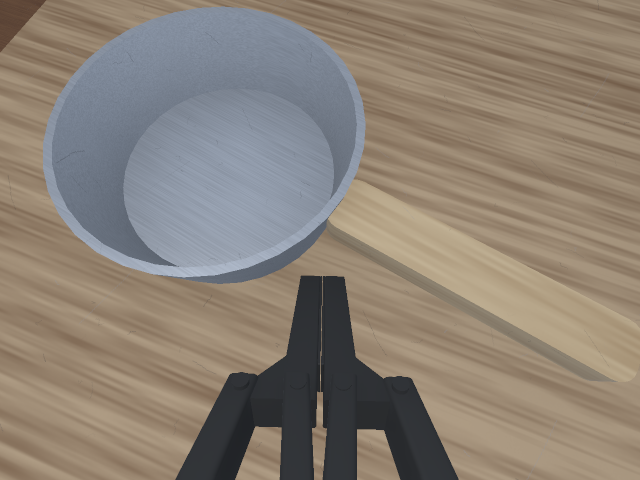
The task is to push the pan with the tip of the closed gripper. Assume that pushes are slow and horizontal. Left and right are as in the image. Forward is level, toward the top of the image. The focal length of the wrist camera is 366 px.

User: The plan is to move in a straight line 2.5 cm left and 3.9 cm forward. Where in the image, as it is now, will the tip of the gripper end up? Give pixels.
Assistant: (262, 197)

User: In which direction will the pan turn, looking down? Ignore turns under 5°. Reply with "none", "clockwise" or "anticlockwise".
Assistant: none

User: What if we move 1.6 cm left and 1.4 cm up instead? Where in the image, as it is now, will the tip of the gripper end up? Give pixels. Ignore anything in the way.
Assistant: (277, 281)

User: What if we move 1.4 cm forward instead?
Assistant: (322, 253)

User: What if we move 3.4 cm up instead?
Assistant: (322, 265)

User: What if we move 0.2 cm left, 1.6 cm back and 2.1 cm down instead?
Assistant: (318, 336)

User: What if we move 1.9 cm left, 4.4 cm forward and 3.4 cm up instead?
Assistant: (264, 139)

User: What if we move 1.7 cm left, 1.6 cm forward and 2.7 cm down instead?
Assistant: (285, 268)

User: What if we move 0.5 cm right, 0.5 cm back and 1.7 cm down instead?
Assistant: (335, 310)
